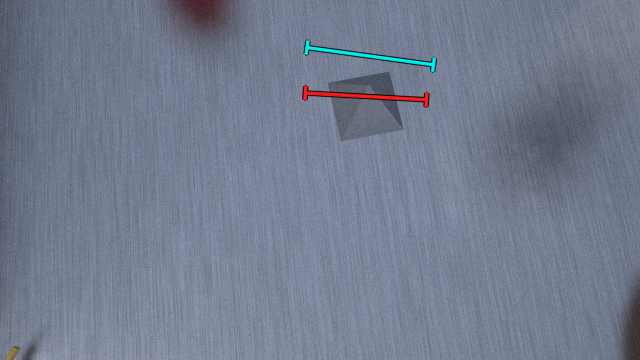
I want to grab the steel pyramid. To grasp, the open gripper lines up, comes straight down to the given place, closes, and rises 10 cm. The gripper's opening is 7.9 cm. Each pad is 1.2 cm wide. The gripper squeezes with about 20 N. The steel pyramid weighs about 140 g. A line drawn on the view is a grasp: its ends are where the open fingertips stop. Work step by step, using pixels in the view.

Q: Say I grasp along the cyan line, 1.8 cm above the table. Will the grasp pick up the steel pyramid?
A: Open fingertips: (307, 47) and (433, 64)
Way in: clear.
Between the pads: nothing. They close 0.9 cm to the side of it.
Answer: No.
